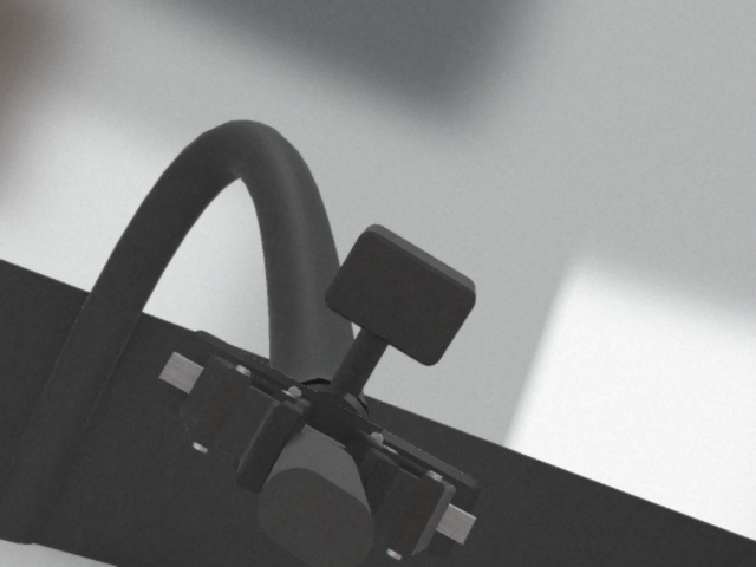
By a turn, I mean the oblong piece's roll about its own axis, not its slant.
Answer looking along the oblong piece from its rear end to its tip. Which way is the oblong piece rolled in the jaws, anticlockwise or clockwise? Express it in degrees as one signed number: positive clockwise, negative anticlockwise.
-4
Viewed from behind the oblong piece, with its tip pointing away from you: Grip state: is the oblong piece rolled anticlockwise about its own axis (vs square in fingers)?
Yes
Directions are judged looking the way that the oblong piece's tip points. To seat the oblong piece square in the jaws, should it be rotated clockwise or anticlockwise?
Clockwise
